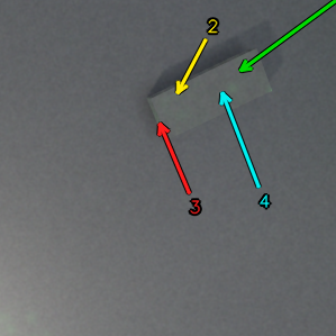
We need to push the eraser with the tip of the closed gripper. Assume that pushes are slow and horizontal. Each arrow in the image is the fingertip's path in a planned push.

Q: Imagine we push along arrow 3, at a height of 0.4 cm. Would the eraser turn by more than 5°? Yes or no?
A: Yes
